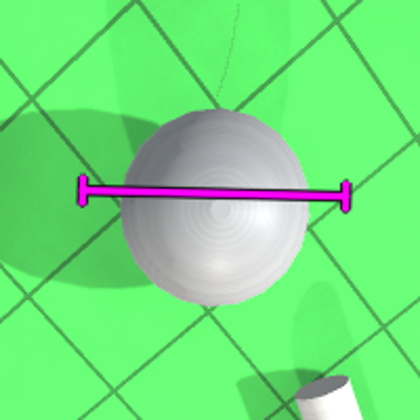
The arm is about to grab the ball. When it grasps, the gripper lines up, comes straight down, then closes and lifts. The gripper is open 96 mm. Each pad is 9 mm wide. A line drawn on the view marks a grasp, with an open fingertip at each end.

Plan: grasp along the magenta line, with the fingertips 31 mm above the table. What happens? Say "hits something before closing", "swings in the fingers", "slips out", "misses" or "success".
success
